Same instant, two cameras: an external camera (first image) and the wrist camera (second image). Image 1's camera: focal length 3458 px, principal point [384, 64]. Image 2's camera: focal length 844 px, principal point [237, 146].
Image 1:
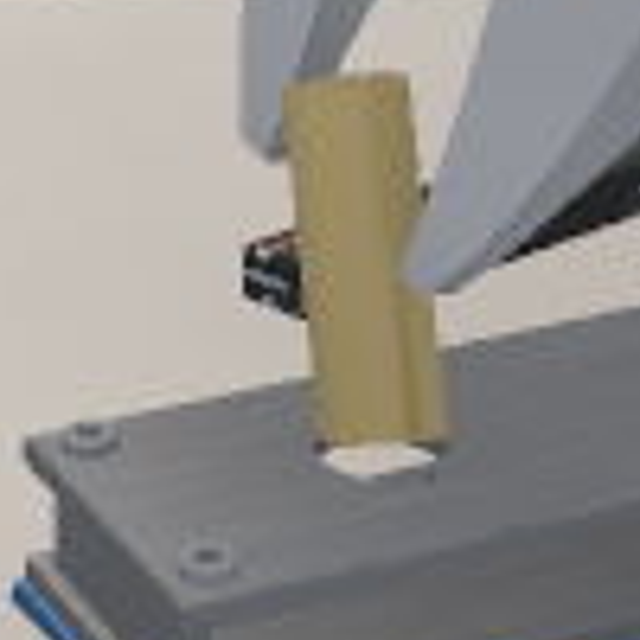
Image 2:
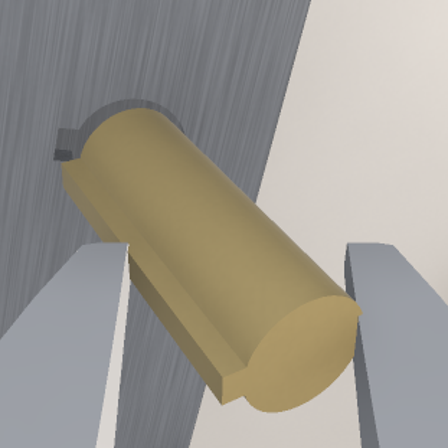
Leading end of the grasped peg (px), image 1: [381, 431]
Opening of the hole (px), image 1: [380, 446]
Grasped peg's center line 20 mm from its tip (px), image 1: [361, 253]
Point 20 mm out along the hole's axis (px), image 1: [386, 282]
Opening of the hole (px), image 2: [130, 150]
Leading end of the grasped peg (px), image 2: [129, 156]
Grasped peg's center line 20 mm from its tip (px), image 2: [206, 243]
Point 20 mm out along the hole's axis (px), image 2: [156, 235]
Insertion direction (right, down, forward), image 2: [-0.25, -0.46, 0.85]
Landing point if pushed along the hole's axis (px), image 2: [127, 148]
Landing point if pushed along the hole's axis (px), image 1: [380, 448]
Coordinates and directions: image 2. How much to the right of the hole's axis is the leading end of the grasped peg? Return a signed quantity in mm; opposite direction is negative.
0
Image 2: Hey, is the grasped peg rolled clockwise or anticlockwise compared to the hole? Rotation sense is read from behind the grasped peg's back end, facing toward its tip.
Anticlockwise
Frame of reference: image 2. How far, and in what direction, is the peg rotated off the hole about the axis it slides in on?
13 degrees counterclockwise
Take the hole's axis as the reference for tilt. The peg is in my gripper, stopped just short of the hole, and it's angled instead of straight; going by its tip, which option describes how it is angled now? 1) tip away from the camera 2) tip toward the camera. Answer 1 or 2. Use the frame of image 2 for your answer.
2
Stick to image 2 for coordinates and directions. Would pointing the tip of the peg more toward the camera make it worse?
Yes
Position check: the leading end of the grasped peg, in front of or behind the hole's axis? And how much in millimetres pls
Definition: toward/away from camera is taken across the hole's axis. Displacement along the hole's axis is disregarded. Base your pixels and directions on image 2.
0 mm
